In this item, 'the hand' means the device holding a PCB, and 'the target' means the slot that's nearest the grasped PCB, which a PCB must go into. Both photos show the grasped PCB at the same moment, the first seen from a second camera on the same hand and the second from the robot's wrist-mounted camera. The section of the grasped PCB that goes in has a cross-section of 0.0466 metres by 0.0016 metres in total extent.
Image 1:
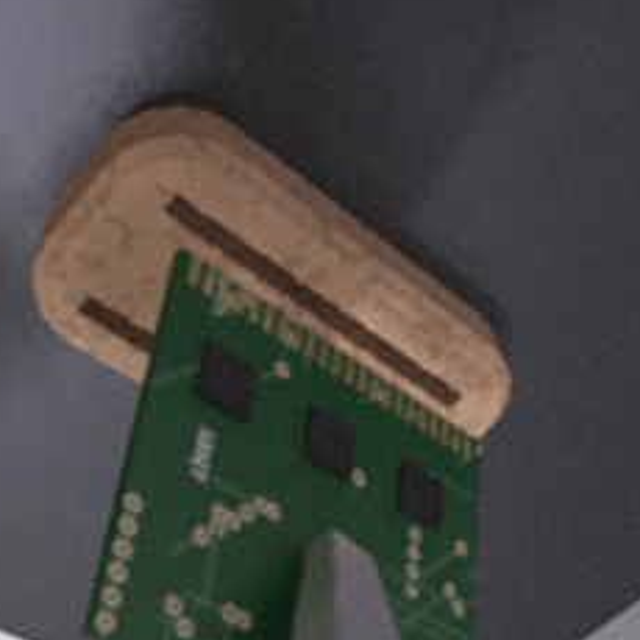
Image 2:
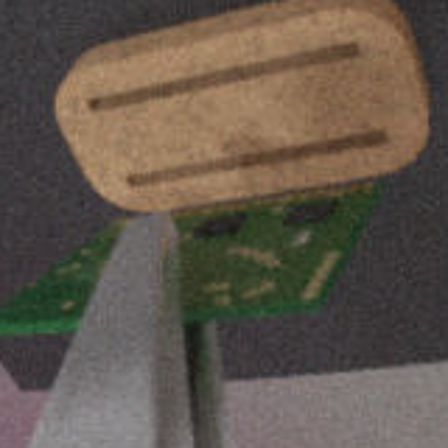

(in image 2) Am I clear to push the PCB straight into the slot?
No. Tilt the PCB's rear end 12 degrees to the right and 18 degrees away from the viewer, pivoting on its leading end. Move the PCB 0.9 mm to the left and 0.8 mm toward the viewer. Then slide it straight in.
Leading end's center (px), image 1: (342, 355)
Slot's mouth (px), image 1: (326, 312)
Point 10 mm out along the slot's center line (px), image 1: (337, 359)
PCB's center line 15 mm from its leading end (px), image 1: (328, 465)
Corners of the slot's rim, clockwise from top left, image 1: (176, 194), (464, 396), (449, 409), (161, 211)
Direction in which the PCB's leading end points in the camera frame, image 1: [0.10, -0.84, 0.54]
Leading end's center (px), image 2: (242, 206)
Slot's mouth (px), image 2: (249, 161)
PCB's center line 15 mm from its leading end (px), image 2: (210, 238)
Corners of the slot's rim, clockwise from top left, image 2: (124, 177), (383, 130), (387, 144), (130, 188)
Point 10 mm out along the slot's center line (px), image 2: (238, 198)
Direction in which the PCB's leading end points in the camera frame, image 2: [0.36, -0.26, 0.90]
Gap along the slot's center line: 10.7 mm
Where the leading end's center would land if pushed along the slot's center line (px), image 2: (253, 166)
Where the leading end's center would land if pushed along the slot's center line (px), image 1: (330, 304)
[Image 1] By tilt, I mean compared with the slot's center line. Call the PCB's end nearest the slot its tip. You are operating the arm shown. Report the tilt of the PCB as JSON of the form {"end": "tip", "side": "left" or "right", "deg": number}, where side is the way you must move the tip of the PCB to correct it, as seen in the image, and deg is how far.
{"end": "tip", "side": "left", "deg": 16}
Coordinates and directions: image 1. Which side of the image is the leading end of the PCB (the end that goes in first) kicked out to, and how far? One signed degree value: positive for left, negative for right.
-16°
